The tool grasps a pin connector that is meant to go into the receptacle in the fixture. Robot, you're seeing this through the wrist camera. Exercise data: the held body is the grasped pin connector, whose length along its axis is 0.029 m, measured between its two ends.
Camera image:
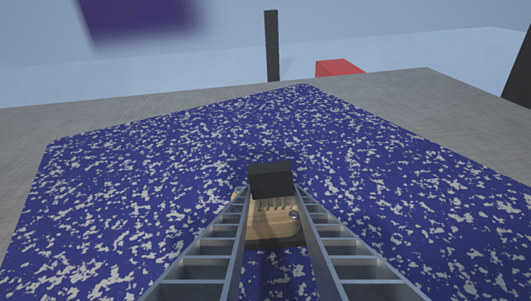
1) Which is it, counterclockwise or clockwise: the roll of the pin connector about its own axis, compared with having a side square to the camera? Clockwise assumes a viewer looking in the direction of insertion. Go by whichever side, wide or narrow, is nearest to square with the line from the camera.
Clockwise
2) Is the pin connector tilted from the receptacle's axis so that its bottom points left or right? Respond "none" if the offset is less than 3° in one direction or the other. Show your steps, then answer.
Bottom at (275, 203)
20 mm back along its center line: (271, 179)
If it were straight, that would be at (273, 179)
The difference has a component of 2.7 px left
At about 1.6 px/mm, that's 2.7 / 1.6 = 1.7 mm
Its rear end leans asin(1.7 / 20) = 5° that way, so its bottom points right
Answer: Right
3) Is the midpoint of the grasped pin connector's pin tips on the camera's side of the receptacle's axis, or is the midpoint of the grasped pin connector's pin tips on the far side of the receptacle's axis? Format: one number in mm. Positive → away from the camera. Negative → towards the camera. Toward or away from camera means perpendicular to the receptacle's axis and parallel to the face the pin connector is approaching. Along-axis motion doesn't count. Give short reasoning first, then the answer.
Bottom at (275, 203), receptacle at (275, 206)
Gap along the axis ≈ 1.2 mm
Pushed straight in, it lands at (275, 205)
Its miss has a component of 1.1 px away from the camera
Scale that way ≈ 1.05 px/mm
Offset = 1.1 / 1.05 = 1.0 mm
Answer: +1.0
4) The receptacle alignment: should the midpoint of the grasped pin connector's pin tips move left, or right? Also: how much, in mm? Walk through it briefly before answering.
Bottom at (275, 203), receptacle at (275, 206)
Gap along the axis ≈ 1.2 mm
Pushed straight in, it lands at (275, 205)
Its miss has a component of 0.0 px left
Scale that way ≈ 1.51 px/mm
Offset = 0.0 / 1.51 = 0.0 mm
Answer: 0.0 mm
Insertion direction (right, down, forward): [0.06, 0.85, 0.53]
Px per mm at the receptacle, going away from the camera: 1.1
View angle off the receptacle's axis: 47°
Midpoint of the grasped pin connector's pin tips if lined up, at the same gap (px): (275, 204)
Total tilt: 5°
